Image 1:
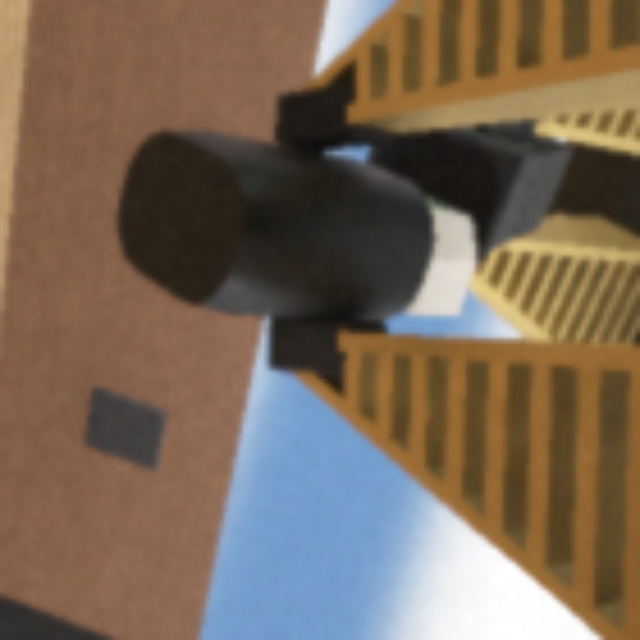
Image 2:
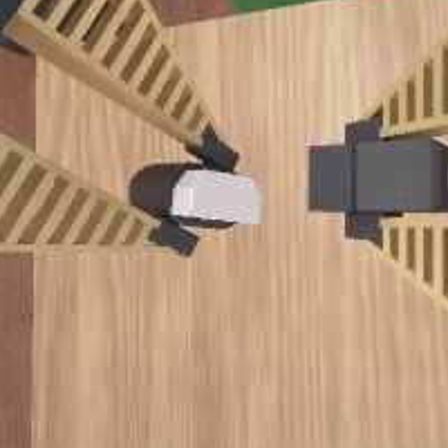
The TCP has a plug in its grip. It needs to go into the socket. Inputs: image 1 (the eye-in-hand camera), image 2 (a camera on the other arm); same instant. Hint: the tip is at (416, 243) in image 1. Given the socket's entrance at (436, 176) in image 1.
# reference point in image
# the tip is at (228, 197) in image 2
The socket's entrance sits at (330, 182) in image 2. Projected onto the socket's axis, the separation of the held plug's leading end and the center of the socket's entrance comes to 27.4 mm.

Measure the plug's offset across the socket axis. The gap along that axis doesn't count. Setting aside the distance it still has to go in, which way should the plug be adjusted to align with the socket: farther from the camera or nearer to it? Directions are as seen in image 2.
Farther

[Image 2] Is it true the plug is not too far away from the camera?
Yes

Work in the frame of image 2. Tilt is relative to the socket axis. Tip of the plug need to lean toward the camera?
No

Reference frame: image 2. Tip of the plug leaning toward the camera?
Yes

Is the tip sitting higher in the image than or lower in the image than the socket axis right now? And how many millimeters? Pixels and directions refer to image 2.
3 mm lower

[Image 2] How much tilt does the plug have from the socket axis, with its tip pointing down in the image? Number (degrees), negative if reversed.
+2

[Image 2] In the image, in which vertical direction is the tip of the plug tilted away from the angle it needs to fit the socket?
Down
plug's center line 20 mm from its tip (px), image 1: (316, 232)
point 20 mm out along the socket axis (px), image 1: (389, 187)
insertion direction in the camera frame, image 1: [0.46, -0.18, 0.87]
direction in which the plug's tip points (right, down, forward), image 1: [0.72, 0.04, 0.69]
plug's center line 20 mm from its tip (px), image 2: (195, 195)
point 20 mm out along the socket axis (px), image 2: (269, 184)
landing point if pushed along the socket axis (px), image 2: (313, 194)
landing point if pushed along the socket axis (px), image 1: (478, 220)

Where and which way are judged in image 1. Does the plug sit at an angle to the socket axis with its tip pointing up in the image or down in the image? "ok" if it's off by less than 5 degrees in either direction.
down

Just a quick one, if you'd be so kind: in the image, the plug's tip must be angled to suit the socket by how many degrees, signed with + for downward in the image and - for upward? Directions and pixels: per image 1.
-16°
